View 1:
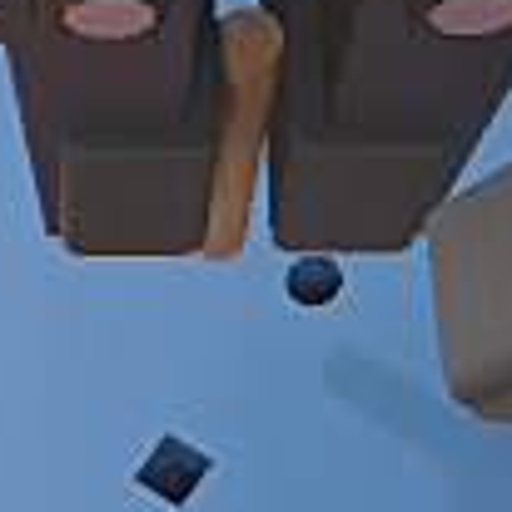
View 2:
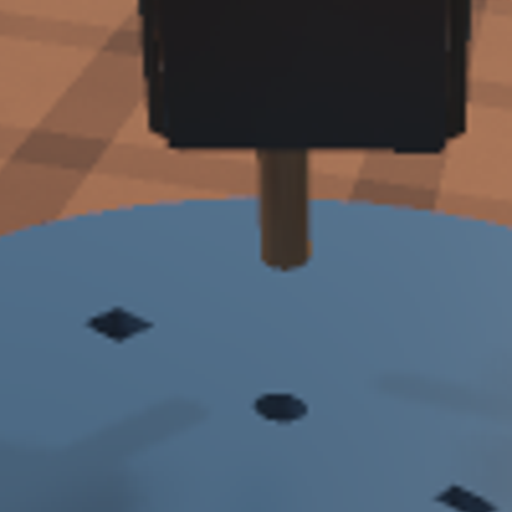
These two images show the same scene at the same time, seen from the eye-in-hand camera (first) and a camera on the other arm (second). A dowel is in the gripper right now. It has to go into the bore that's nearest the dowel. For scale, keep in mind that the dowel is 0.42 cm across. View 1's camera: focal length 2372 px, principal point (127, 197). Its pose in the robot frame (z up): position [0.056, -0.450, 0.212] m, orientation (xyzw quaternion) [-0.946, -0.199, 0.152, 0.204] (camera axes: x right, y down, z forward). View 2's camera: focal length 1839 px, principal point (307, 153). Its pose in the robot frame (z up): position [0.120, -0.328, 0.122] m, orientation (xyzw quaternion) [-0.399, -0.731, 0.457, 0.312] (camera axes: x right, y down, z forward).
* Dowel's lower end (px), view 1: (217, 234)
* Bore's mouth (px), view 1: (313, 280)
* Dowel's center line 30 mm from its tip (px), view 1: (244, 68)
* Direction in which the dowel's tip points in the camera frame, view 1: [-0.02, 0.37, 0.93]
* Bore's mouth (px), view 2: (280, 407)
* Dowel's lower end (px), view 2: (286, 254)
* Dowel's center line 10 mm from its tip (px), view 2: (283, 157)
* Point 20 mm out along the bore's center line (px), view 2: (302, 188)
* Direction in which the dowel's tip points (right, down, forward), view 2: [0.02, 0.81, 0.58]
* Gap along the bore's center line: 1.13 cm
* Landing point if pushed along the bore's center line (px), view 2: (274, 372)
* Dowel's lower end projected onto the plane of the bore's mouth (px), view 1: (242, 296)
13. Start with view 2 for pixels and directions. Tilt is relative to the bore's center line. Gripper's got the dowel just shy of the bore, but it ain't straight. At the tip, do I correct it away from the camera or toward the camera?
Toward
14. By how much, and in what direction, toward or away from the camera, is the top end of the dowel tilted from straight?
13° toward the camera
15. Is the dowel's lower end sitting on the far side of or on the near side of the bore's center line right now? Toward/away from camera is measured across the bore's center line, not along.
Far side
